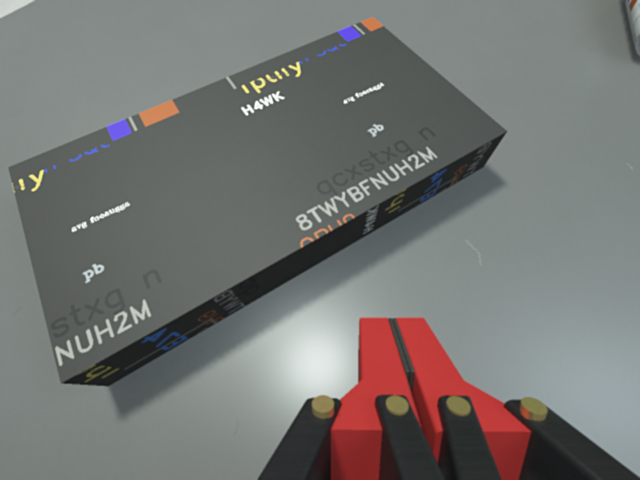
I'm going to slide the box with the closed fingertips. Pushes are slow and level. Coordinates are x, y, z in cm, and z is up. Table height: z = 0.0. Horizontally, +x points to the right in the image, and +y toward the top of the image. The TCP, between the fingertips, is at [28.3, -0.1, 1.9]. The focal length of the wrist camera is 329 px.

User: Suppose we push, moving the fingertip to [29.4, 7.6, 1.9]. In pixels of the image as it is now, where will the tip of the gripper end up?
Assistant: [398, 153]

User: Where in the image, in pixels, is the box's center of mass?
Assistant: [265, 167]

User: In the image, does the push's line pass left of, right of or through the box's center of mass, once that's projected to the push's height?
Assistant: Right of it

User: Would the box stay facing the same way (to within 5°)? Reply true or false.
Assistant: false

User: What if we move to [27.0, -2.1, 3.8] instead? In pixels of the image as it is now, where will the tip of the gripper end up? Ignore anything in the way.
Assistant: [357, 413]

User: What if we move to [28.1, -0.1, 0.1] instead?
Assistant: [376, 349]
